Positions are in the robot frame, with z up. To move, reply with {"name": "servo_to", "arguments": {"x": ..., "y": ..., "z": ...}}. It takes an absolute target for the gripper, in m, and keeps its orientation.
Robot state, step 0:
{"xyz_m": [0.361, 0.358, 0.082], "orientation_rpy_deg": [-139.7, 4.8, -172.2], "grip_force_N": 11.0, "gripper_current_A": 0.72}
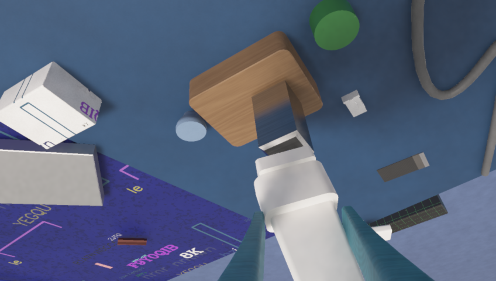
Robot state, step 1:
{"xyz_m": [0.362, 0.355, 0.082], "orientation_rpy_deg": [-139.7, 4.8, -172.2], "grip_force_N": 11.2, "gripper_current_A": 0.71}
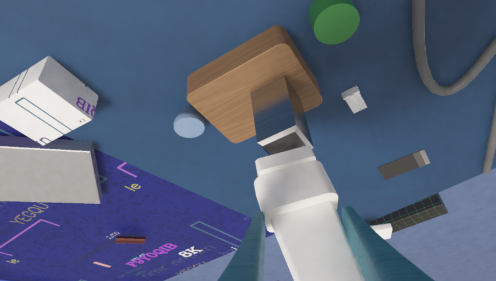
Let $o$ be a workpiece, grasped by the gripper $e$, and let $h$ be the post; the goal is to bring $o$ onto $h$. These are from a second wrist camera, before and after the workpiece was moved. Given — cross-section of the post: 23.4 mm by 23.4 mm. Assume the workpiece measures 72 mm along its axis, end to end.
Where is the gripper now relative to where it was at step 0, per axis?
[0.001, -0.003, 0.000]

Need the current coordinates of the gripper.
[0.362, 0.355, 0.082]

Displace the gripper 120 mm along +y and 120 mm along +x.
{"name": "servo_to", "arguments": {"x": 0.482, "y": 0.475, "z": 0.082}}
